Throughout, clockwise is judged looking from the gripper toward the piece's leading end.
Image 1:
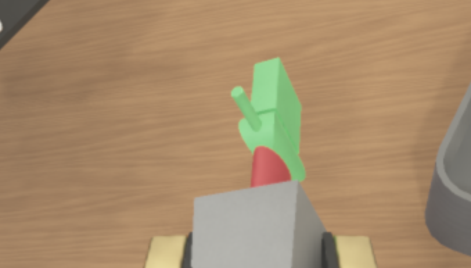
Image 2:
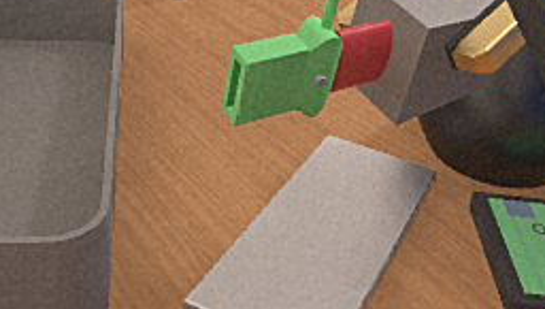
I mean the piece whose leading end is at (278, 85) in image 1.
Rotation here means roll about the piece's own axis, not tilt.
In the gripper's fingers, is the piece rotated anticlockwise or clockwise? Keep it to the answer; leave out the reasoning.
Anticlockwise
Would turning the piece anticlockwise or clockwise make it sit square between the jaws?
Clockwise
